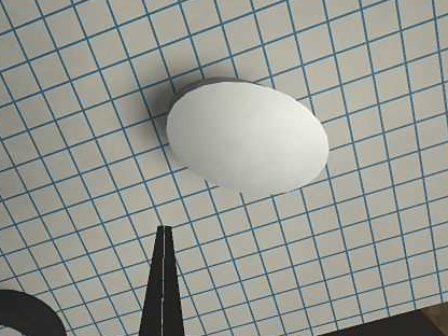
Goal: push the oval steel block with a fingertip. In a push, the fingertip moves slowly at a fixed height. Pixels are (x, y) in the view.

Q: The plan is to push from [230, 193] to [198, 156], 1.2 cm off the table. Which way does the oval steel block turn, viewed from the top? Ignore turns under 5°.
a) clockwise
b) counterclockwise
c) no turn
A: a
